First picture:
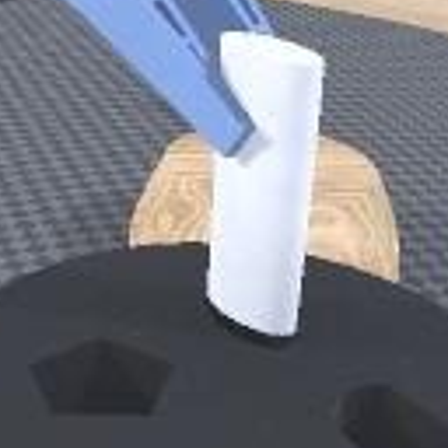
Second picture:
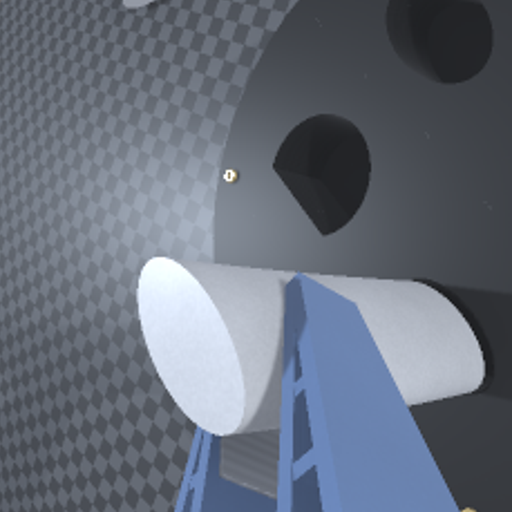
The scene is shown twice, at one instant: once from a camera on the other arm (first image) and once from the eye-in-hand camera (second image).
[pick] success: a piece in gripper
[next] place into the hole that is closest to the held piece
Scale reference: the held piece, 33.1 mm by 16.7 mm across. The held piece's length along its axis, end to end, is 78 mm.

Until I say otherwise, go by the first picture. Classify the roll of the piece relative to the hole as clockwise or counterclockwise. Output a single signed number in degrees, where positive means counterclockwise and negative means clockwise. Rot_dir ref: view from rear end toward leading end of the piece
0
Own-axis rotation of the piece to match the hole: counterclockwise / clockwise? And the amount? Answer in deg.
0 deg
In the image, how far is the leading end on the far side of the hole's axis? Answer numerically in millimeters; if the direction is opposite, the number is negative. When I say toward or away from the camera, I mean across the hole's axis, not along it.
0.0
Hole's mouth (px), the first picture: (249, 321)
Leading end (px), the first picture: (250, 308)
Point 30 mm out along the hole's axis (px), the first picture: (257, 228)
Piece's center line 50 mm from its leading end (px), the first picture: (264, 147)
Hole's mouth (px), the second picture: (444, 335)
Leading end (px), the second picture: (435, 336)
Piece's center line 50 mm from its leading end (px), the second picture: (302, 342)
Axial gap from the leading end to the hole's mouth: 4.2 mm
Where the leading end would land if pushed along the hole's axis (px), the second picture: (444, 335)
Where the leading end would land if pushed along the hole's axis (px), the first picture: (249, 321)
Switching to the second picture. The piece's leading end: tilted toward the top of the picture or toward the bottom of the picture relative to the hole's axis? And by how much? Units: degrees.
0 deg
